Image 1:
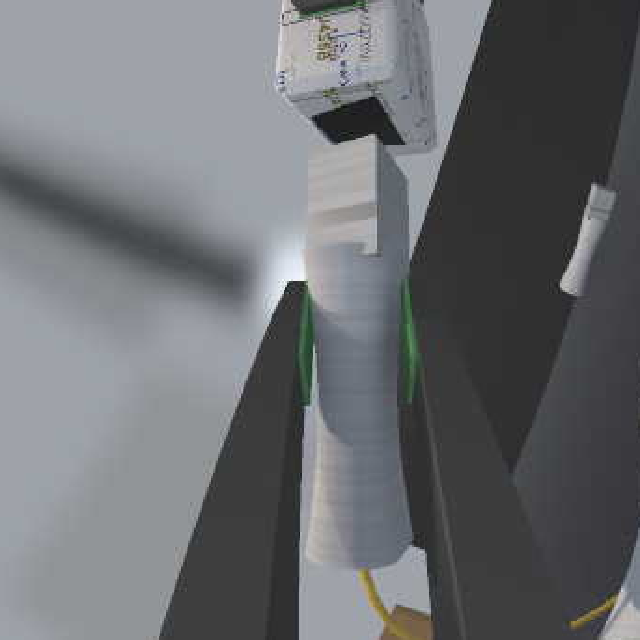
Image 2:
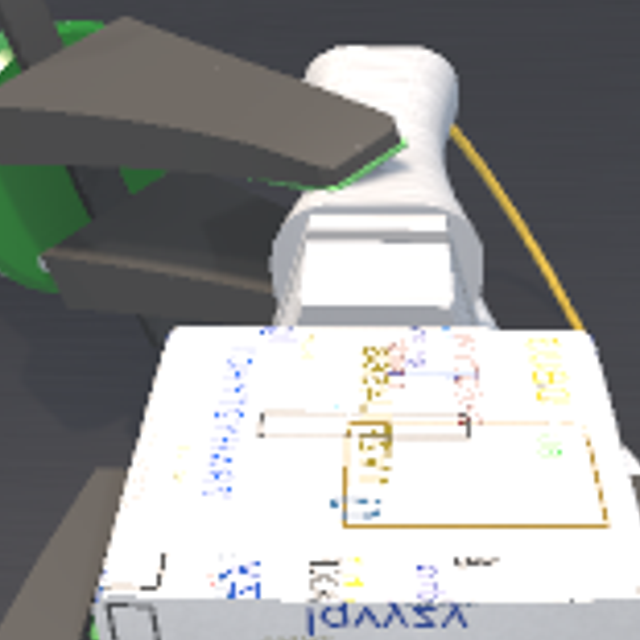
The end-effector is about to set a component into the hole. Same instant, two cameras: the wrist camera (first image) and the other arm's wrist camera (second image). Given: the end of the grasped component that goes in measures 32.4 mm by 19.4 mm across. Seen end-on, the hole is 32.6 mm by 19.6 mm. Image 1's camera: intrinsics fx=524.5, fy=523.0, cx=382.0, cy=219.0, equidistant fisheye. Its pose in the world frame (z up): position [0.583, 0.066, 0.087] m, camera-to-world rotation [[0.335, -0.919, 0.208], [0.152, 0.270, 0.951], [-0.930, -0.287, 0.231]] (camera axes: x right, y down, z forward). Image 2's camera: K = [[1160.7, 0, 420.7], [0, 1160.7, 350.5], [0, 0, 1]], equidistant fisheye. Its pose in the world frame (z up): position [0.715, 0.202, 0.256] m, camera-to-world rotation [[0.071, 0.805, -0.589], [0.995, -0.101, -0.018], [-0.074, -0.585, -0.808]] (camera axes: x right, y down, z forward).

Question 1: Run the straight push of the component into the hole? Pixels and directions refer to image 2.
Yes. It's lined up and straight, so slide it straight in.
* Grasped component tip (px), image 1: (357, 160)
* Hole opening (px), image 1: (357, 127)
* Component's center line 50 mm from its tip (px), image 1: (358, 352)
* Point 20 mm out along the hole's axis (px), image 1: (357, 197)
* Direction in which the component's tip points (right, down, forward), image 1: [-0.02, -0.97, 0.26]
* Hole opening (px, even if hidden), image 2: (375, 407)
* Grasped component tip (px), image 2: (375, 364)
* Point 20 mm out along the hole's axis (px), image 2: (377, 324)
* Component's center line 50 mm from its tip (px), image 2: (378, 201)
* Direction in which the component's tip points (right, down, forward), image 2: [0.02, 0.55, -0.83]
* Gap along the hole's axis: 9.8 mm
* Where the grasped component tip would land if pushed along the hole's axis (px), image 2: (375, 407)
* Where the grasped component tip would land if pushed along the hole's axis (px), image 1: (357, 127)
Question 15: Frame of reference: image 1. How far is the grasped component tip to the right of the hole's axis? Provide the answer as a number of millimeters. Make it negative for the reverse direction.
0.0
